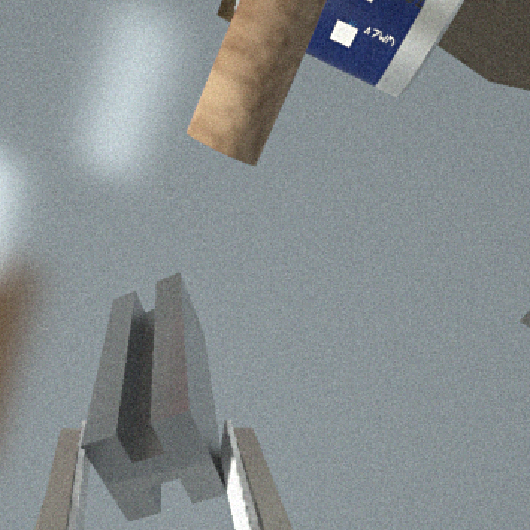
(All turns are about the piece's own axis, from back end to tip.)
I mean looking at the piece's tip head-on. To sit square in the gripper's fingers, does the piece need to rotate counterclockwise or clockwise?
counterclockwise
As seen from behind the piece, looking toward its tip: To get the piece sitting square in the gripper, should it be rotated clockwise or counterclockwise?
clockwise
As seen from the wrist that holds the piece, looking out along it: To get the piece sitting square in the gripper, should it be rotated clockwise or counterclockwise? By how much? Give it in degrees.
24° clockwise
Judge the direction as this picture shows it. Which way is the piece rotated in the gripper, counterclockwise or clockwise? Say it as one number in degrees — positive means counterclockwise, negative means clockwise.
24
